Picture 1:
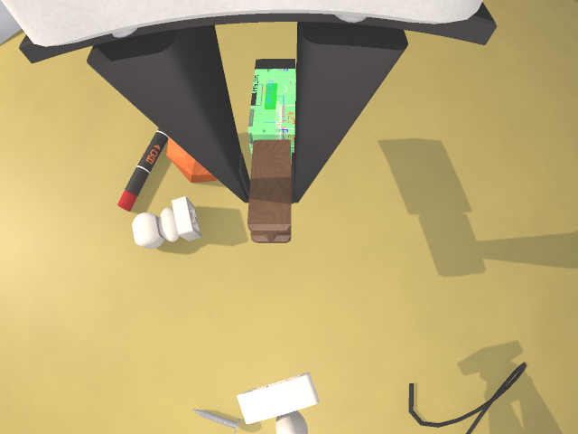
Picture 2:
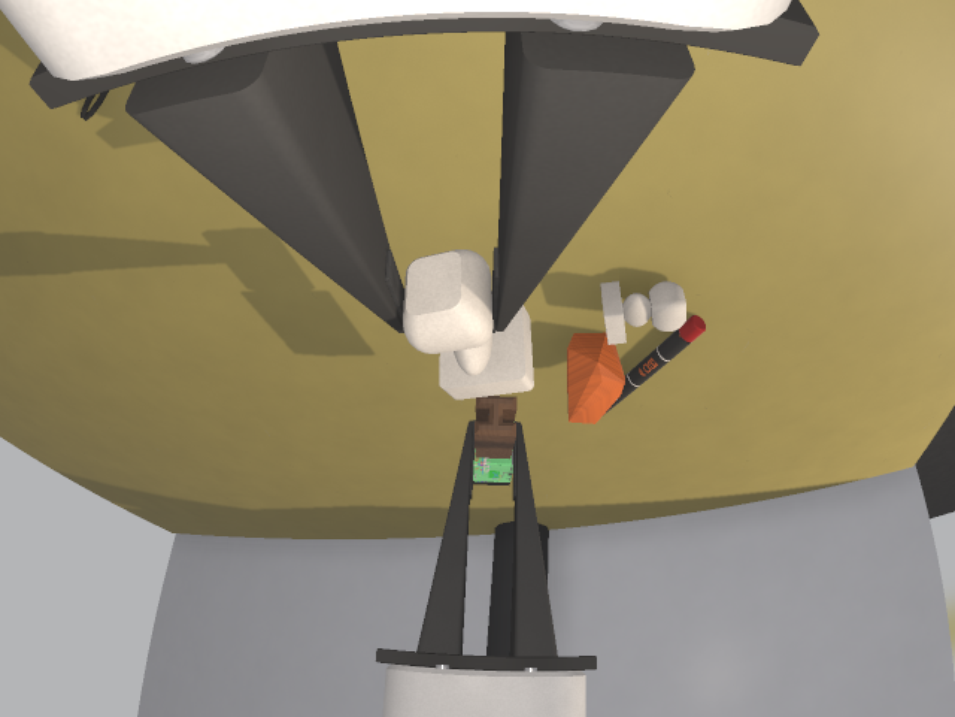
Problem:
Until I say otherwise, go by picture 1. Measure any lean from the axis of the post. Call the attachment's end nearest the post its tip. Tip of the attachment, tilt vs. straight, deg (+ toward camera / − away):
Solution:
-2°

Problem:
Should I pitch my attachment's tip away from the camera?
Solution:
No.

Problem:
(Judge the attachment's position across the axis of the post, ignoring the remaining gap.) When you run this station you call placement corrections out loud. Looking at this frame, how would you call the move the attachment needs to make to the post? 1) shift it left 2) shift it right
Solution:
1

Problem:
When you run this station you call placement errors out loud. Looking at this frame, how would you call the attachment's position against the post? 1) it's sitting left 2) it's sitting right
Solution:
2

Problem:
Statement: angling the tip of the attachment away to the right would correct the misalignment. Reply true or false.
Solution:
true

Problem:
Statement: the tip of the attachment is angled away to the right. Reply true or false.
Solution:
false
